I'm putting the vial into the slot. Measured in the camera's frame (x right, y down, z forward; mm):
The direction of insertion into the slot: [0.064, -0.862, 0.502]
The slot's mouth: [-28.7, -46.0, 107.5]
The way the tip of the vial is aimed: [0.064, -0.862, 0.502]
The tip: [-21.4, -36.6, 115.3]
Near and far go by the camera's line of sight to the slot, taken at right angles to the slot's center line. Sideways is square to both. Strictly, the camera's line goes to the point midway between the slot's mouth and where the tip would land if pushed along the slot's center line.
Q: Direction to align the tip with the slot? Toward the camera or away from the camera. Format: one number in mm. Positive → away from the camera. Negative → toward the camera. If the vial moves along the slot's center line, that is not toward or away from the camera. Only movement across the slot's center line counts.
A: -7.7

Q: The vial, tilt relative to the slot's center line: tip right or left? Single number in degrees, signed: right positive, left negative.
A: 0

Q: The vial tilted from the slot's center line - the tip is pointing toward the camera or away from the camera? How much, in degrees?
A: 0°

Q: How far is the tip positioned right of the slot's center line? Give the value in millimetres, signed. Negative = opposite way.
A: 11.3
